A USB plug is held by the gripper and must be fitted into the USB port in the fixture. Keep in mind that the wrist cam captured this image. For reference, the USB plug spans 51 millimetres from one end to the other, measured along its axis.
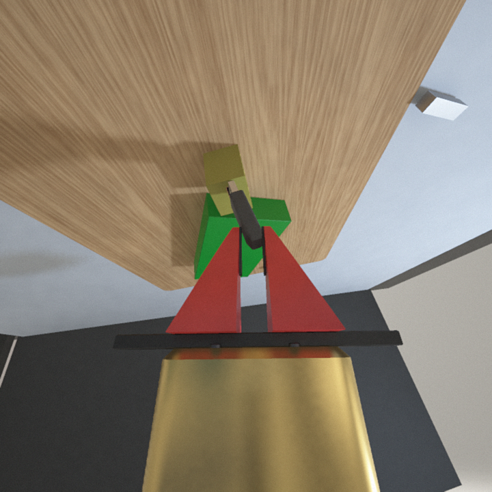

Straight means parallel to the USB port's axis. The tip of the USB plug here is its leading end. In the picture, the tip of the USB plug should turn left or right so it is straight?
right
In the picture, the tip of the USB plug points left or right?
left
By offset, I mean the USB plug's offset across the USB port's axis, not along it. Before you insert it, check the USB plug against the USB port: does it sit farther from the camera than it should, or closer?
Closer
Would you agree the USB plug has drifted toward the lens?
Yes
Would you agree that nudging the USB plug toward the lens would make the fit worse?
Yes
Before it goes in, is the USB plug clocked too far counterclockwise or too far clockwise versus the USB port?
clockwise
